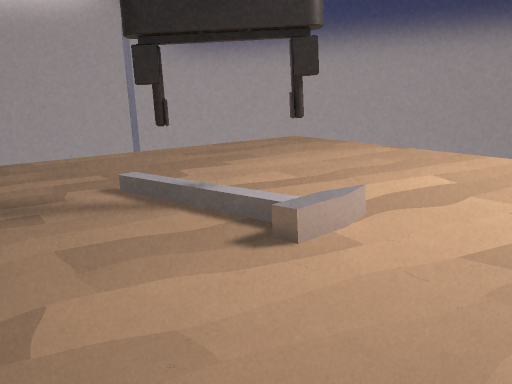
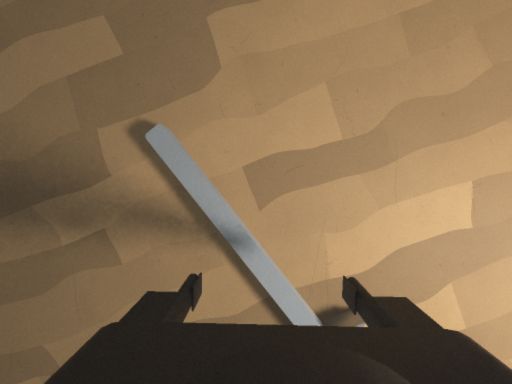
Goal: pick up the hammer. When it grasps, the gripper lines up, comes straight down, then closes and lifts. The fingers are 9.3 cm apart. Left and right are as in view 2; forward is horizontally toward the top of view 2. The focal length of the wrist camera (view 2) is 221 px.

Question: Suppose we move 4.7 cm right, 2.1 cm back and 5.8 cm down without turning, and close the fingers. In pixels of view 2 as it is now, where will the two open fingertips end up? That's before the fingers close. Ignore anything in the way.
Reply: (268, 275) and (369, 277)

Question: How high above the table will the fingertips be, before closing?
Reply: 0.7 cm

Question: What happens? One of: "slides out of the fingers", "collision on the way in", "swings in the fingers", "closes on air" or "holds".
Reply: collision on the way in

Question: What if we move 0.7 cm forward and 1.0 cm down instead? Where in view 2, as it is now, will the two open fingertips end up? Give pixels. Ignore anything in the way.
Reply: (205, 267) and (336, 269)

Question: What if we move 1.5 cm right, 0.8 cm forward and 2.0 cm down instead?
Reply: (228, 259) and (352, 261)
